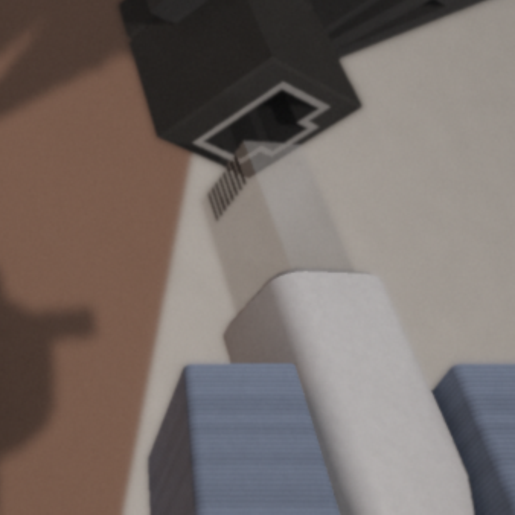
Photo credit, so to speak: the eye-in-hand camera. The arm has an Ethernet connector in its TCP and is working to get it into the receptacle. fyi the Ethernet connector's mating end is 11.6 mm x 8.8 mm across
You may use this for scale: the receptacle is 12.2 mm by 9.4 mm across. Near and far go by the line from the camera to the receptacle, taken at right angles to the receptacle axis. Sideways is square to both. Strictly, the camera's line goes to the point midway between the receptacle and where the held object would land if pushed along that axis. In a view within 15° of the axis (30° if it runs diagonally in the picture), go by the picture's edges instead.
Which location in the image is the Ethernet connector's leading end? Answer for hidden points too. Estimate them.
(248, 172)
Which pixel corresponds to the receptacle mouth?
(260, 124)
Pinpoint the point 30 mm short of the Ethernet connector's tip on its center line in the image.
(359, 473)
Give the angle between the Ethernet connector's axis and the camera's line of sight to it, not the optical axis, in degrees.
60 degrees
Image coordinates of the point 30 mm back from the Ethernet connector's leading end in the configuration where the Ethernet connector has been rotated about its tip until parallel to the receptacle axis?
(359, 473)
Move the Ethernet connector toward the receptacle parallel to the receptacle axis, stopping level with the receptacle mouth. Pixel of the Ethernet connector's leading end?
(220, 97)
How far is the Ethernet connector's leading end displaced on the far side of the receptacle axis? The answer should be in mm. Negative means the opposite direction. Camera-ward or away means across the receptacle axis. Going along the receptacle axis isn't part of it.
-8.1
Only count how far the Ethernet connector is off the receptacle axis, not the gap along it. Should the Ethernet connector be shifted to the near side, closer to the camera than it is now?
No
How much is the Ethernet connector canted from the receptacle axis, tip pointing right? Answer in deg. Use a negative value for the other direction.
0
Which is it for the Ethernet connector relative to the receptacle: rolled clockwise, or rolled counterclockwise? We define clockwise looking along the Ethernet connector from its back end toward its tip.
Counterclockwise
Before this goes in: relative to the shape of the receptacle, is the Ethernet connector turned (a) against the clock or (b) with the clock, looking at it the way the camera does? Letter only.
a
